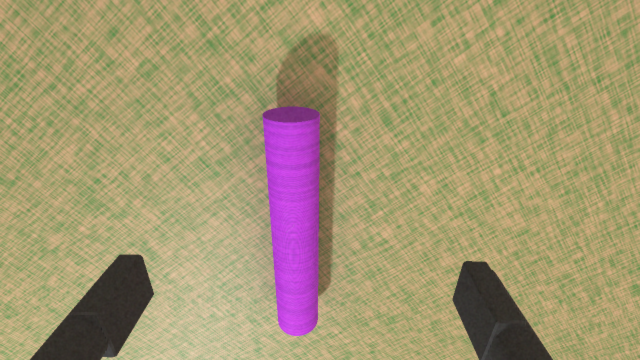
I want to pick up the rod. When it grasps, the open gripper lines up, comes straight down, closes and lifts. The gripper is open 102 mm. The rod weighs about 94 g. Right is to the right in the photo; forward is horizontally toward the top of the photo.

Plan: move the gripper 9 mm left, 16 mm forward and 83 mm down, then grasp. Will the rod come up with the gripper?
Yes.

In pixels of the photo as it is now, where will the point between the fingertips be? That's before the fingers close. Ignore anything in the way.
(294, 143)

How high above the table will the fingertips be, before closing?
15 mm

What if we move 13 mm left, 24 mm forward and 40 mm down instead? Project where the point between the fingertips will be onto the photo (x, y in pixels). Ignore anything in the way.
(276, 161)

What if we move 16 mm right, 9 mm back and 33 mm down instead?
(343, 237)
